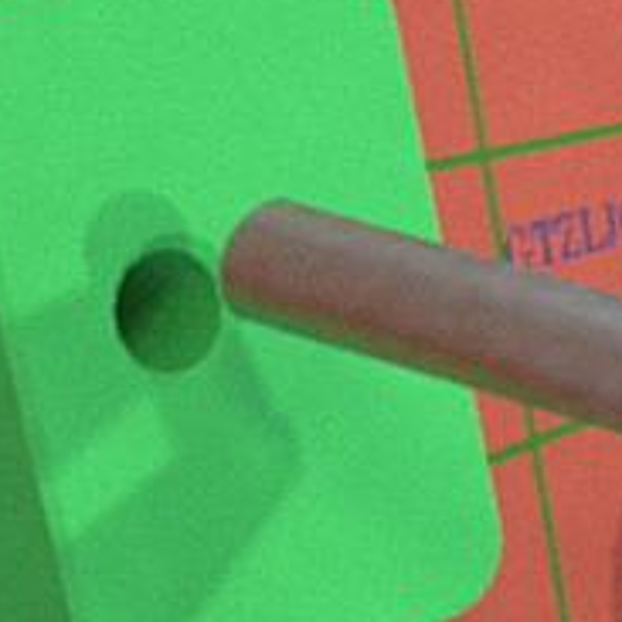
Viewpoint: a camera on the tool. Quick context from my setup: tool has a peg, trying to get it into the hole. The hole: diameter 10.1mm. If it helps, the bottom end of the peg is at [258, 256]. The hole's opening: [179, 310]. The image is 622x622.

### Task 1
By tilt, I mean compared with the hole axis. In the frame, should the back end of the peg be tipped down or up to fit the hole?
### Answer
up

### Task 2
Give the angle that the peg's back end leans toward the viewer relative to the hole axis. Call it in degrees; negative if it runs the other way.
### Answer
-10

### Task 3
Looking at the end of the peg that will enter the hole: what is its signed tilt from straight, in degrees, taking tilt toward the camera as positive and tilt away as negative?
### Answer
10°

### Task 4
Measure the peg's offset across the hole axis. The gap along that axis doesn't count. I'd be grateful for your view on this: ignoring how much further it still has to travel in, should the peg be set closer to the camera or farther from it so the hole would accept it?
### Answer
farther

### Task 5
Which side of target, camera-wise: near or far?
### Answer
Near.

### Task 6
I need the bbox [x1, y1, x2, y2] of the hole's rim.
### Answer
[125, 247, 231, 373]

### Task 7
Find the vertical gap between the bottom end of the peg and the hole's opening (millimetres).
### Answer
11.7

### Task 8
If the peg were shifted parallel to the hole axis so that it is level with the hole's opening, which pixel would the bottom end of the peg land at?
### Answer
[148, 266]

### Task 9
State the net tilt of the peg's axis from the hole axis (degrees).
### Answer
21
